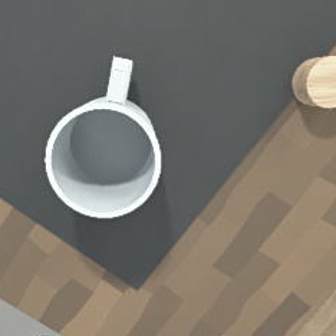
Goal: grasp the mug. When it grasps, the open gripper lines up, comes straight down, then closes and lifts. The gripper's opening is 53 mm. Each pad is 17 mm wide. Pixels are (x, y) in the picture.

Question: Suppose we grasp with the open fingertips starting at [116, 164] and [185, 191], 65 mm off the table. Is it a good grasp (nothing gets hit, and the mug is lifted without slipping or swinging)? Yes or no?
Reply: Yes
